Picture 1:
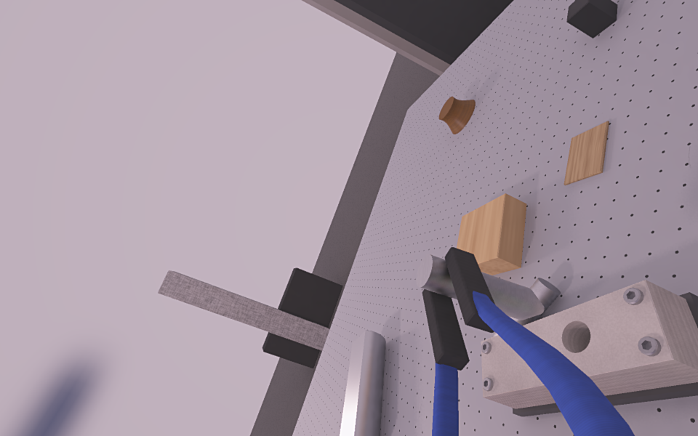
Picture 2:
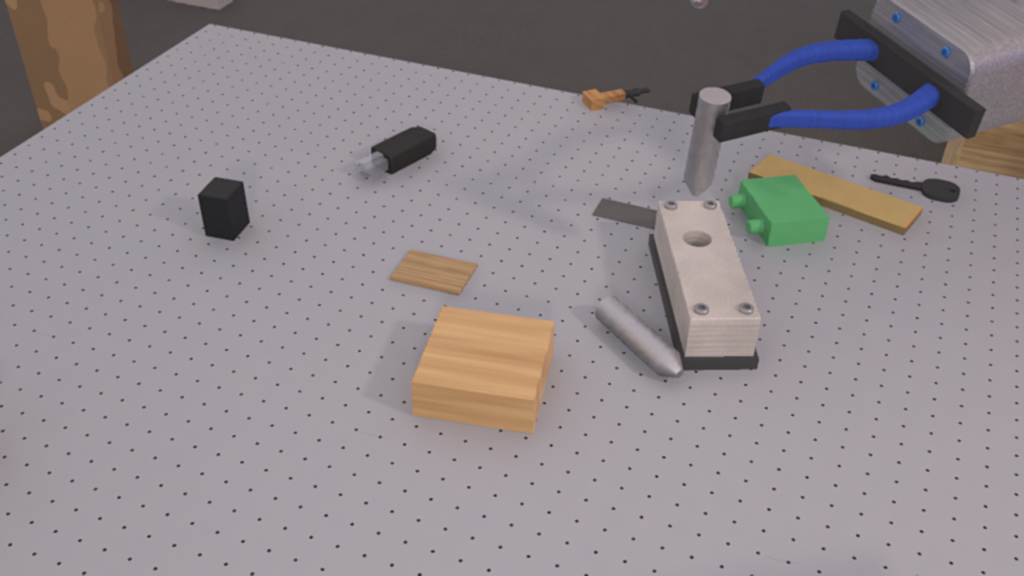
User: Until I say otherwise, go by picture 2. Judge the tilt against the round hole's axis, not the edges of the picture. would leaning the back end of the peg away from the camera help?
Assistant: yes

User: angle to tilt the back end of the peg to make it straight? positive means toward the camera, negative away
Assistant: -5°

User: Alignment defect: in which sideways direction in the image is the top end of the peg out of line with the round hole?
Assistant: Right

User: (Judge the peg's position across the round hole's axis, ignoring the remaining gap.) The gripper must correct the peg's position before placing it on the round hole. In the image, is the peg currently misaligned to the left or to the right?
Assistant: To the left

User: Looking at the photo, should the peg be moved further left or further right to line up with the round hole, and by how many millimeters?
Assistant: Further right, 4 mm

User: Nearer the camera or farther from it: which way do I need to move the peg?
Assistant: Nearer the camera.

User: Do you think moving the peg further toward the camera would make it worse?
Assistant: No

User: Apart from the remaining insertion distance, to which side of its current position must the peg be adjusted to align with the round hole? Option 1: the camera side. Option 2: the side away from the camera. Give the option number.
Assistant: 1
